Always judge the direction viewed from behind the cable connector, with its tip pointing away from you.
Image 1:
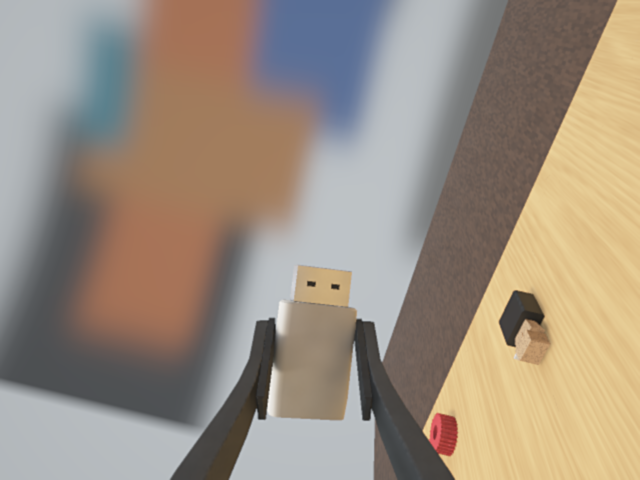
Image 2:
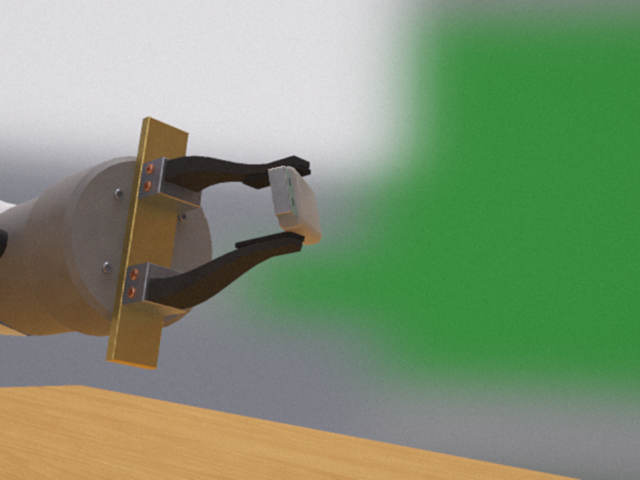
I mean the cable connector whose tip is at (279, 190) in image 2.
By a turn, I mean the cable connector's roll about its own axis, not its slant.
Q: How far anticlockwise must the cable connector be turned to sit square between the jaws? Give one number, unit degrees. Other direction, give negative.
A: 13
